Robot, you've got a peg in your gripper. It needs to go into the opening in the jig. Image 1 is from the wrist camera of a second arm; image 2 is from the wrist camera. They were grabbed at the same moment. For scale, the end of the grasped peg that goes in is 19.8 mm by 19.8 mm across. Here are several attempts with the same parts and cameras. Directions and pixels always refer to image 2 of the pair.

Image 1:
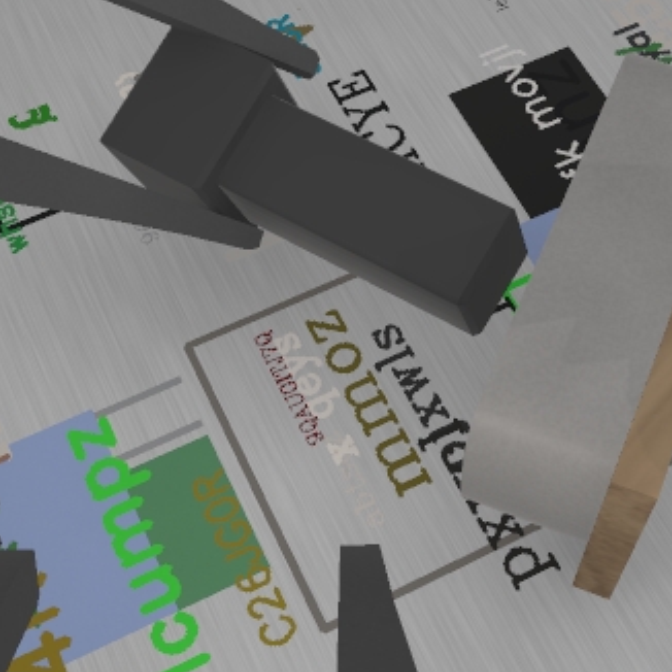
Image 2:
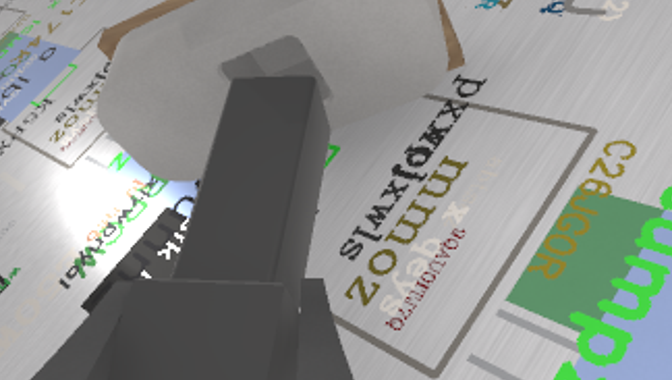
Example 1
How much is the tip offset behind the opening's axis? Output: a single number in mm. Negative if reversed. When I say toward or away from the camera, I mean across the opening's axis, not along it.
-0.4

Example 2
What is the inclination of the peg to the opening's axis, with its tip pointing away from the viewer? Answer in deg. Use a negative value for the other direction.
-9

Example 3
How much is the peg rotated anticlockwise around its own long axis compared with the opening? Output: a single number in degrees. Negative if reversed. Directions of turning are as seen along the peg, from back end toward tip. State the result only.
-16

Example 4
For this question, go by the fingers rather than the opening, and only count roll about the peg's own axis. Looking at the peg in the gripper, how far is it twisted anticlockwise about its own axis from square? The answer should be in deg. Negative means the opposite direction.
12

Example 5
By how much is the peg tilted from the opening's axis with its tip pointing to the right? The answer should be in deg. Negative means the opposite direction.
7
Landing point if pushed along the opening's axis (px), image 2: [284, 83]

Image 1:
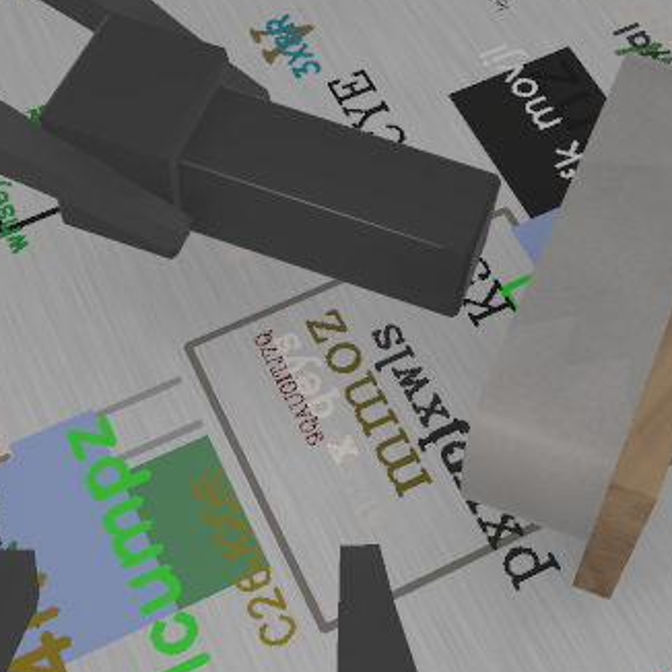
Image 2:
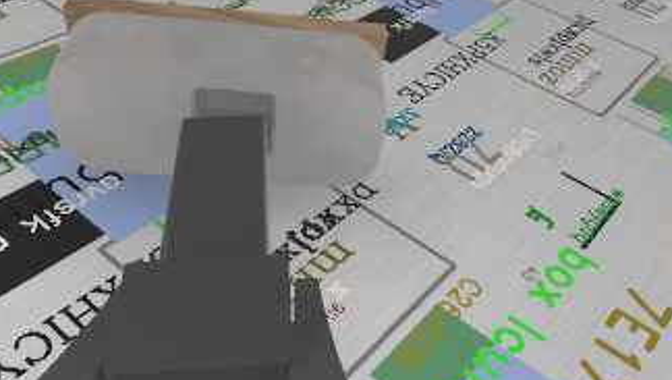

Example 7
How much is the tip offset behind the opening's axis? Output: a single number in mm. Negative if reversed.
-1.8

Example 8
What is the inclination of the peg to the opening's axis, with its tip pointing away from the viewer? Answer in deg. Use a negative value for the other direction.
5

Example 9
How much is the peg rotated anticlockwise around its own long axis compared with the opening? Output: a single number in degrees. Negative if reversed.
6

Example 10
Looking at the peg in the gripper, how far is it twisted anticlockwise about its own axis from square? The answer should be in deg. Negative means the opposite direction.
0

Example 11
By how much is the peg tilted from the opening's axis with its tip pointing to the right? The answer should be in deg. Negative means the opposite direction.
-3
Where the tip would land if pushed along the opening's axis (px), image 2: [231, 118]

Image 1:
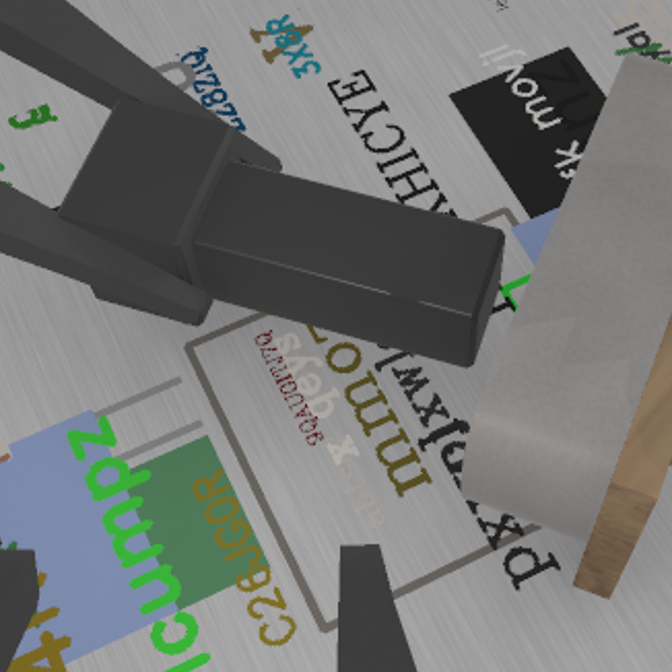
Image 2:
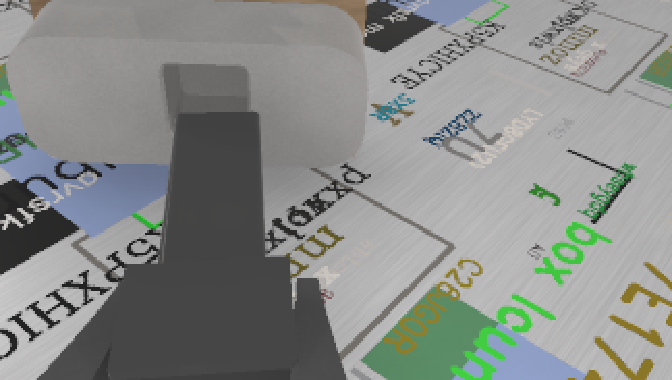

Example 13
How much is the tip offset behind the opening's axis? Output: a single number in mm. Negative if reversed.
5.3

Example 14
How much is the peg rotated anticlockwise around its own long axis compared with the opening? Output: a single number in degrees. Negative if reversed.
0

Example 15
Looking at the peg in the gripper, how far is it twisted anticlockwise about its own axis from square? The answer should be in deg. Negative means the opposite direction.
-2

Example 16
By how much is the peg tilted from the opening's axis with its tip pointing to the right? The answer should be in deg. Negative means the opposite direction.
-5
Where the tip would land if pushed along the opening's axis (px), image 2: [224, 125]

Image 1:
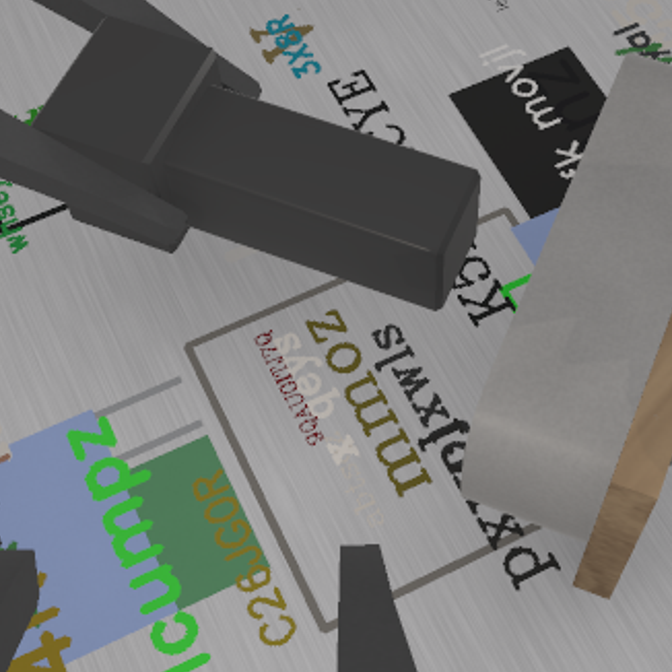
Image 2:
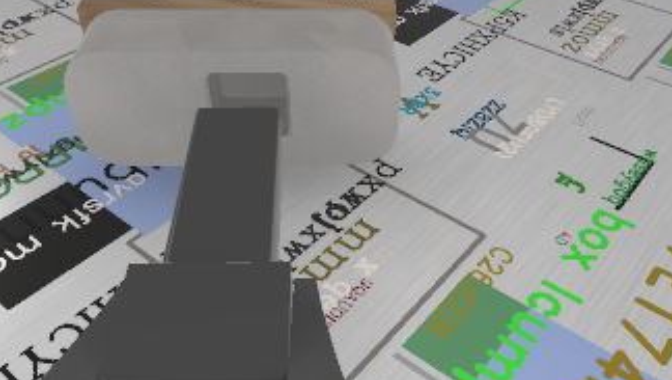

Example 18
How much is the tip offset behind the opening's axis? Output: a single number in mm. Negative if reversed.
-1.6

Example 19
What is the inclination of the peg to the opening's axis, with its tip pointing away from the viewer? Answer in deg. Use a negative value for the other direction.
0

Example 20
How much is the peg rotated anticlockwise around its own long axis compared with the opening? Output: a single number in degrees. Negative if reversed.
0

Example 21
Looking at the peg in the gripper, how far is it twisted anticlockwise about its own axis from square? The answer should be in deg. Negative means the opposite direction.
0

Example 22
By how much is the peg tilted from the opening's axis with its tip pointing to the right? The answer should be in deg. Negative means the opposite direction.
0
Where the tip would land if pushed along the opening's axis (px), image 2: [246, 102]

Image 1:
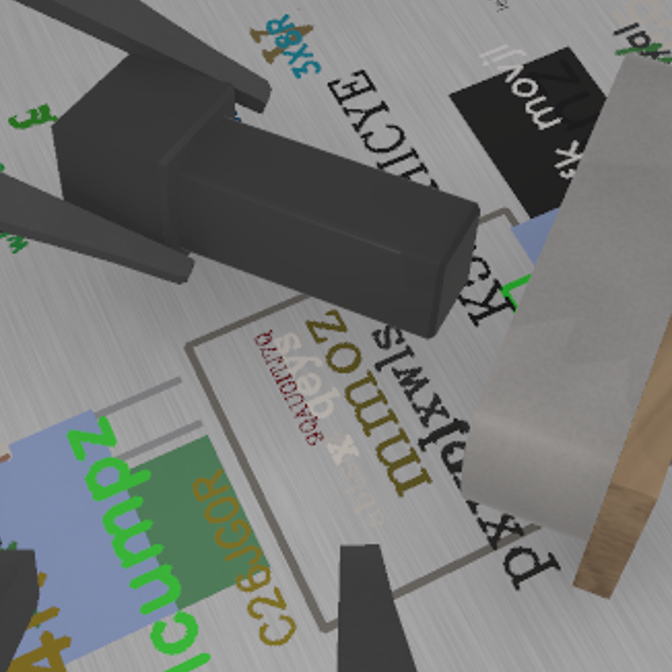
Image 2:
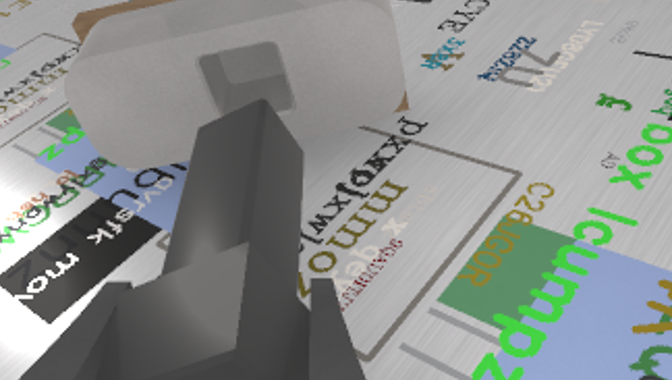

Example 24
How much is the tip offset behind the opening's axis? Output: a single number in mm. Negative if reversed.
5.6

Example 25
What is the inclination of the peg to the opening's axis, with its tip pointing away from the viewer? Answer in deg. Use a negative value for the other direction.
-1

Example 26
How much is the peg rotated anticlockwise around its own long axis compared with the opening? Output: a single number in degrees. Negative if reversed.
15

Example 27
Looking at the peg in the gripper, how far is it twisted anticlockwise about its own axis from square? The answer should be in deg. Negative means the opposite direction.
29

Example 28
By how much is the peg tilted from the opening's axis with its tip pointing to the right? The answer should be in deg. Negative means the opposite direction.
1
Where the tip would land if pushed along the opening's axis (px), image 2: [256, 105]
